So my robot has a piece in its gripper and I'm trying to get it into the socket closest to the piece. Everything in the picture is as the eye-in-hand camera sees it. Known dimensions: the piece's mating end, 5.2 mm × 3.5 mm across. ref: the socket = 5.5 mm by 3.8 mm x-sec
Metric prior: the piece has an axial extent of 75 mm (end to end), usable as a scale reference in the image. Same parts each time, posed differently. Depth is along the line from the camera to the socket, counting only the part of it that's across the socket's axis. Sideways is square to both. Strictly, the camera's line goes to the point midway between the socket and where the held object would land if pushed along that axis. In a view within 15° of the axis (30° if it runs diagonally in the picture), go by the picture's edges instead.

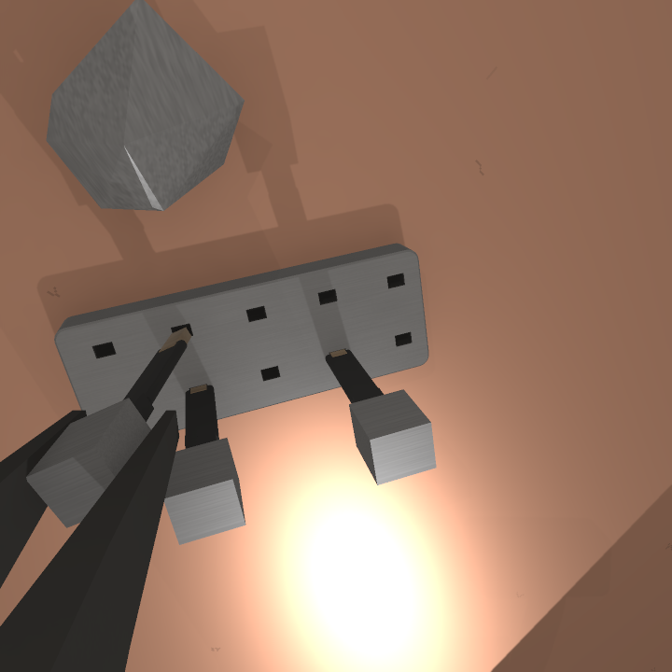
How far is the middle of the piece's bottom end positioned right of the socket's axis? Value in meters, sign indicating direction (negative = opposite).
0.000

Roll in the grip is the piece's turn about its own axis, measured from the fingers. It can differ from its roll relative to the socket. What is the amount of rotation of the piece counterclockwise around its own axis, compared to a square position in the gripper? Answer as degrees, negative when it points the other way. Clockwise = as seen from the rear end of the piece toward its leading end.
25

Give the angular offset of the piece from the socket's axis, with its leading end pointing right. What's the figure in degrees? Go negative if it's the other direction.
14

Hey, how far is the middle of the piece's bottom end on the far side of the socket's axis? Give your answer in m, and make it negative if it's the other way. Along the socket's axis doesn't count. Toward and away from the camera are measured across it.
0.000

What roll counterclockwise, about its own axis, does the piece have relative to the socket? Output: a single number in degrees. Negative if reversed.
16

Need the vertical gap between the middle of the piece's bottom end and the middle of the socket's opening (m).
0.003 m

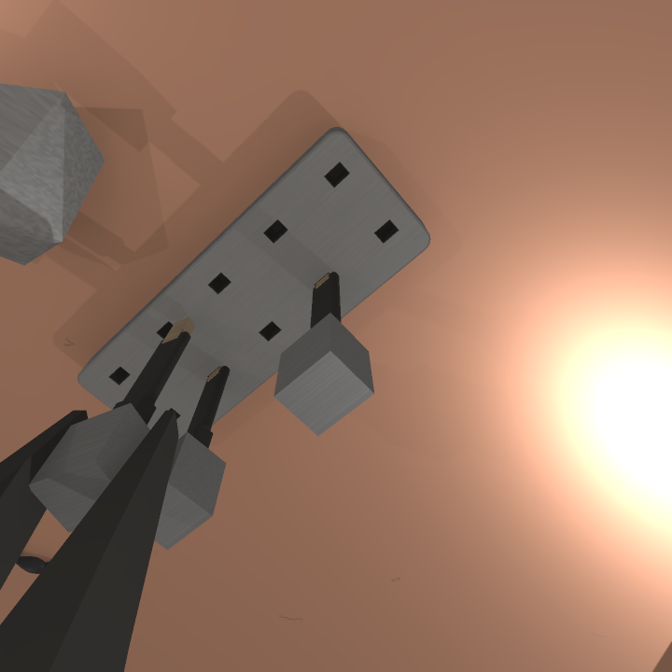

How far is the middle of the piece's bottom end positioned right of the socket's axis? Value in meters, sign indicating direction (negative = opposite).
0.004

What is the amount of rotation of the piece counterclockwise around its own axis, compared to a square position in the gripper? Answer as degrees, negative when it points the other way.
23

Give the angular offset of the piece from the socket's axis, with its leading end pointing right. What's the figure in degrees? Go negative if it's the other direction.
1

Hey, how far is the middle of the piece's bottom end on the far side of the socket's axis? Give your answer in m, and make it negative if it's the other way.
-0.007

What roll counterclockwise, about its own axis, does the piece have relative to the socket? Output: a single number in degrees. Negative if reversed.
-18

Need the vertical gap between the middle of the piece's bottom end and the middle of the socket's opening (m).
0.003 m

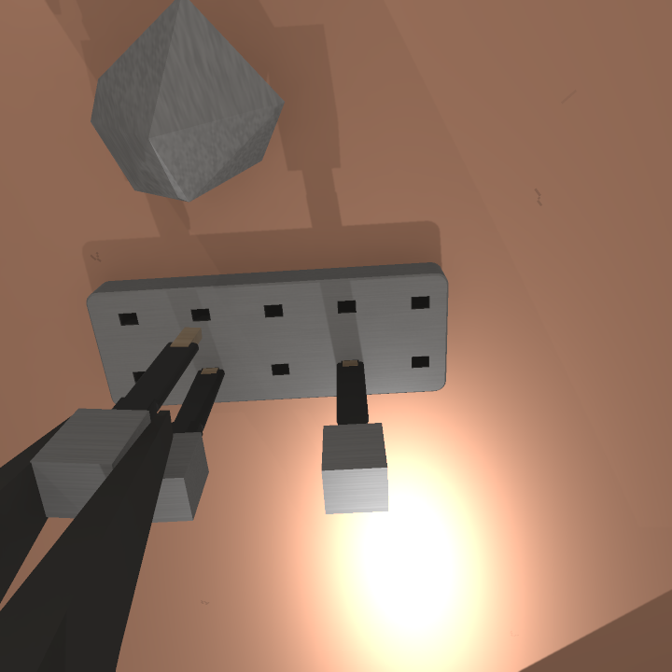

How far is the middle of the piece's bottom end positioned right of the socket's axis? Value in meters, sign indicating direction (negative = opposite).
0.001

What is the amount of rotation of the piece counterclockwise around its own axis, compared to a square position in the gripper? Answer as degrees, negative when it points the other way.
0

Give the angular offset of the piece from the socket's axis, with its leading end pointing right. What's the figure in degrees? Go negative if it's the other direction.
3

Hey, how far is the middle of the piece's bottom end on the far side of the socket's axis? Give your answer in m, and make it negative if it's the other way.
0.001

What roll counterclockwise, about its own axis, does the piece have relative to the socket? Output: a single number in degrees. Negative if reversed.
-3

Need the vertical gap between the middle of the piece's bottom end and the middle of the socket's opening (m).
0.011 m

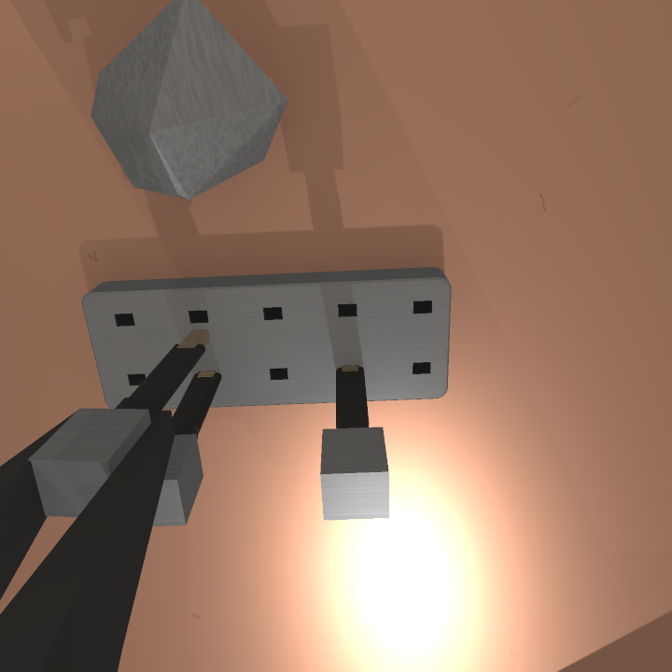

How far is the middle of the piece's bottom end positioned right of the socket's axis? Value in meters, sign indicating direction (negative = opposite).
0.004

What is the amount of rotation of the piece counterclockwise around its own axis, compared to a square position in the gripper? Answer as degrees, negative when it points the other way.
2

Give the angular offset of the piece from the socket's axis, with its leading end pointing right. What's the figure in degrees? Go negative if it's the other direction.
4

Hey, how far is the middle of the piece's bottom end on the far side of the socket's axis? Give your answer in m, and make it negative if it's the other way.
0.001

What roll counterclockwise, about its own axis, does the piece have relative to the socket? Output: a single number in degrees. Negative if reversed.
0

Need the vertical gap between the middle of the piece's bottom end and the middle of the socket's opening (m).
0.008 m
